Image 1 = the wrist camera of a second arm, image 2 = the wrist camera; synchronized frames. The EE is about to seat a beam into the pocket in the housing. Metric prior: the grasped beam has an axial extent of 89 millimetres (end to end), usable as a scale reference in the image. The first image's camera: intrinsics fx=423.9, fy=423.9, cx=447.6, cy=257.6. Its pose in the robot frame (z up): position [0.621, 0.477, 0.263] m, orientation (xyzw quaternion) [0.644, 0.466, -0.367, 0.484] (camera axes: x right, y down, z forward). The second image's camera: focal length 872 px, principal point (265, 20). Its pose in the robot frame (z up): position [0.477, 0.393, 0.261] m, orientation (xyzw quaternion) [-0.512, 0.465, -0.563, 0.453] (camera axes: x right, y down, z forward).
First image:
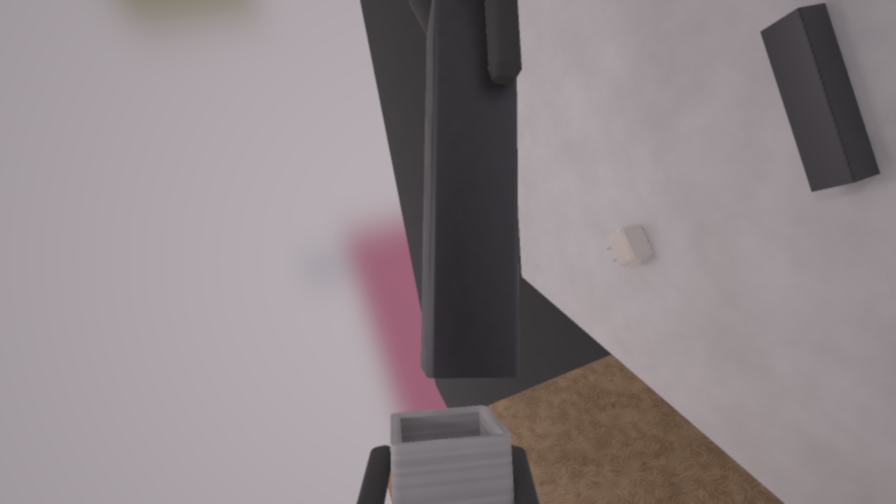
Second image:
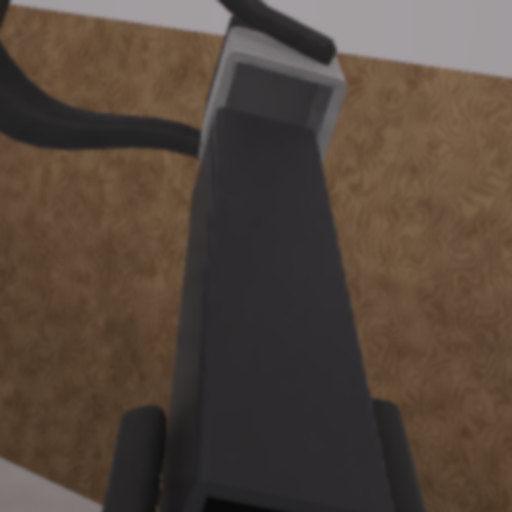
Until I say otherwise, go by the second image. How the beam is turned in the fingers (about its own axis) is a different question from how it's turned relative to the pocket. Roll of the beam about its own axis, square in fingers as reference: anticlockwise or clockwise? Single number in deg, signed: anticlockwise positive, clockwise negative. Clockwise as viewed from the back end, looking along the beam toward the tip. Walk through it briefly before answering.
Across its tip, its midline runs from (203, 152) to (303, 176)
Square in the fingers, that would run from (201, 166) to (305, 163)
So it's rolled about 17° clockwise
Answer: -17
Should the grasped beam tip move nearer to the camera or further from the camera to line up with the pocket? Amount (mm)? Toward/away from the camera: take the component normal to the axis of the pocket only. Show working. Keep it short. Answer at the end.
The second image: tip at (253, 164), pocket at (272, 122)
The first image: tip at (466, 371), pocket at (444, 422)
Let g be the gap along the axis, d the offset away from the second image's camera, and s the offset to the right in the second image
s ≈ -4.0 mm
In the second image it looks 7.8 mm out along the axis: 0.34 g + 0.94 d + 0.03 s = 7.8
In the first image it looks 10.9 mm out along the axis: 0.96 g + 0.12 d + 0.25 s = 10.9
Solving: g = 11.9 mm, d = 4.1 mm
Answer: 4.1 mm nearer
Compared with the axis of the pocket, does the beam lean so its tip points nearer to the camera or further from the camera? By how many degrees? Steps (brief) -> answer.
If it were straight, the beam would be seen about 22° from end-on
It's seen about 26° from end-on
Its back end leans 26 - 22 = 4° further from the camera, so its tip points nearer to the camera
Answer: 4 degrees nearer
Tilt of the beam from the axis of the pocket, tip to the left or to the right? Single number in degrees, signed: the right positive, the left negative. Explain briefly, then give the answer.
Tip at (253, 164)
50 mm back along its center line: (260, 327)
If it were straight, that would be at (257, 306)
The difference has a component of 1.7 px to the right
At about 7.31 px/mm, that's 1.7 / 7.31 = 0.2 mm
Its back end leans asin(0.2 / 50) = 0° that way
Answer: 0
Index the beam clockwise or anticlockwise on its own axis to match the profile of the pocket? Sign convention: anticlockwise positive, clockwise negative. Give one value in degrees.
0
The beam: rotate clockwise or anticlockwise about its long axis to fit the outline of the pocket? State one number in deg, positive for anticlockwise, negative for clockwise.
0
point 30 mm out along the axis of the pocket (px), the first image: (439, 293)
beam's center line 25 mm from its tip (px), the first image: (467, 263)
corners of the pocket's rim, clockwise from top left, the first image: (399, 414), (478, 408), (498, 432), (402, 441)
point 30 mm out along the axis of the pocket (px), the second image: (277, 181)
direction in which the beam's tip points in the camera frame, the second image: [-0.03, -0.29, 0.96]
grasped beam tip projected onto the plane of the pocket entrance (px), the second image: (253, 142)
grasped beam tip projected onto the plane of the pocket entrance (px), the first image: (468, 424)
